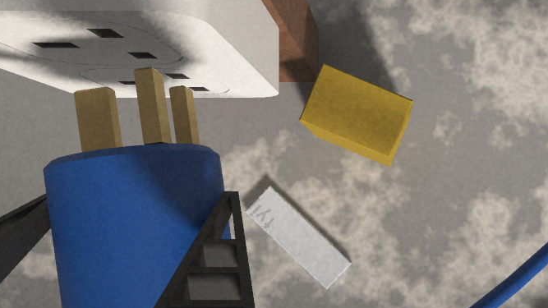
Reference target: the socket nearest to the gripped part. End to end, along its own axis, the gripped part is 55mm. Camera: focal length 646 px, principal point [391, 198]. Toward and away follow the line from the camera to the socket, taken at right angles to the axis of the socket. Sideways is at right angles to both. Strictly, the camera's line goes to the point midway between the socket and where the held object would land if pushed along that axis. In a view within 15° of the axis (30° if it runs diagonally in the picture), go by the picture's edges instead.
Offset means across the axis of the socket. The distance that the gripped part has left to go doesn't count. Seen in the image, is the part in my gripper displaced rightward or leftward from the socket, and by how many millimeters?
Rightward, 8.6 mm
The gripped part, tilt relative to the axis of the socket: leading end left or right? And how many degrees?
left, 7°
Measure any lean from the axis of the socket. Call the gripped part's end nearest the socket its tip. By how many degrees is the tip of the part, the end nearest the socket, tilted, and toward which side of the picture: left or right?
7° to the left
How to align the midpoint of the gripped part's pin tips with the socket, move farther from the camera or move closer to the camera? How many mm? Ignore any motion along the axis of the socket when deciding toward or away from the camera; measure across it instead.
farther, 9.9 mm
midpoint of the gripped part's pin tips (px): [125, 85]
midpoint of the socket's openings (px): [86, 45]
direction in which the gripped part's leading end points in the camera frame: [-0.14, -0.99, 0.00]
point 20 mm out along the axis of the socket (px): [86, 126]
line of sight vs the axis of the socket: 77°
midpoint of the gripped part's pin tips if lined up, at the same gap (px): [86, 89]
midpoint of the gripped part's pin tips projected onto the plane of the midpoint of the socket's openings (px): [125, 39]
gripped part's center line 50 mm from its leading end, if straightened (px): [125, 297]
